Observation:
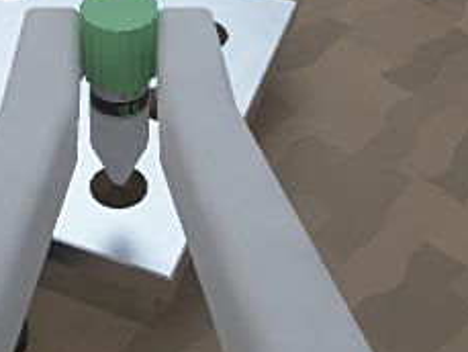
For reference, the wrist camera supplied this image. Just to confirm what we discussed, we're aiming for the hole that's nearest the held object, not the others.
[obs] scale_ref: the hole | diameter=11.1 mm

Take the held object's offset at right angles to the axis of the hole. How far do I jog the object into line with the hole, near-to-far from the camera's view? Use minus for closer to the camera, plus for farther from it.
+5.4 mm
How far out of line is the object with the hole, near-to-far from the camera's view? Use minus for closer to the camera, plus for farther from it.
-5.4 mm
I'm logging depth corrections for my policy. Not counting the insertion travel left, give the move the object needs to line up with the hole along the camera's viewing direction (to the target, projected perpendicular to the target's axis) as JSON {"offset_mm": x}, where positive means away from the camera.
{"offset_mm": 5.4}
